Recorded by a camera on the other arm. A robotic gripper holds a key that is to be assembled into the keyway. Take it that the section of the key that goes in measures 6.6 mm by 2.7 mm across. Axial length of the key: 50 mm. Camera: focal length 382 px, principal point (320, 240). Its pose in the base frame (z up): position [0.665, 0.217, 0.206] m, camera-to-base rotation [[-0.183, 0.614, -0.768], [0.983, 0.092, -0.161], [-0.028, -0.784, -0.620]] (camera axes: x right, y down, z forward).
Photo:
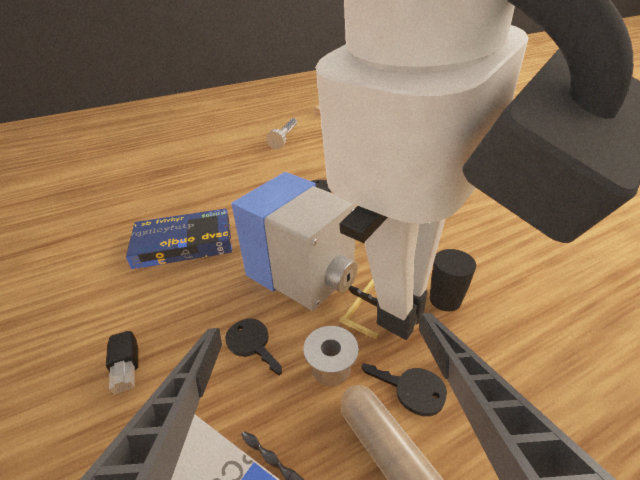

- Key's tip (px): (349, 287)
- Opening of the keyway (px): (348, 277)
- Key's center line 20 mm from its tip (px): (374, 300)
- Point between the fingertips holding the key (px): (400, 319)
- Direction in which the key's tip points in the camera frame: [-0.78, -0.37, 0.50]
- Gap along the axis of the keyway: 4 mm
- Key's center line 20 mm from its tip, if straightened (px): (374, 300)
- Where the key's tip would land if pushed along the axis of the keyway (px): (344, 285)
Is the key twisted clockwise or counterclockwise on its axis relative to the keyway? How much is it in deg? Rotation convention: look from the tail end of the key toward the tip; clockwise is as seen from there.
Can't tell exactly from this view: somewhere between 12.0 degrees clockwise and 37.0 degrees counterclockwise. I'd look again from closer, or from another side.
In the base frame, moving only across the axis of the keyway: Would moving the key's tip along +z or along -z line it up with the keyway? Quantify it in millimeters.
+z, 4 mm
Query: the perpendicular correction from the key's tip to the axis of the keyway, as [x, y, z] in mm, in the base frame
[-3.7, 1.9, 4.2]
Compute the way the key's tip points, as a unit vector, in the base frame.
[-0.47, -0.88, 0.00]
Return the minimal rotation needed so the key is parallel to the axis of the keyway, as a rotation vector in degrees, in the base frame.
[0, 0, 0]
